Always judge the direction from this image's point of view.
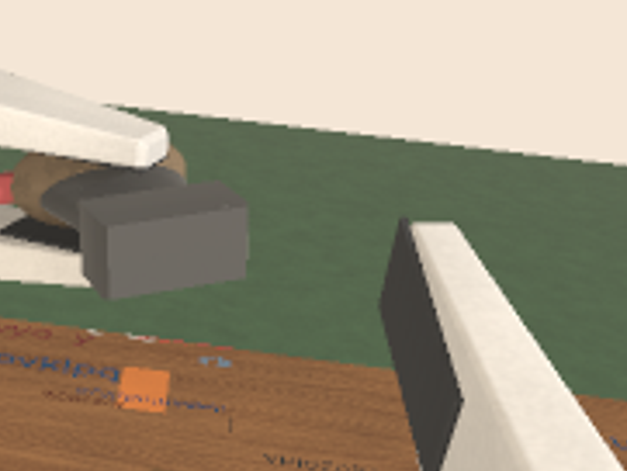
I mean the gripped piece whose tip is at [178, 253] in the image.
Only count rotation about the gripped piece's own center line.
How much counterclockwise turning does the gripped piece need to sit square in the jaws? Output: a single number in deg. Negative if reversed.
-8
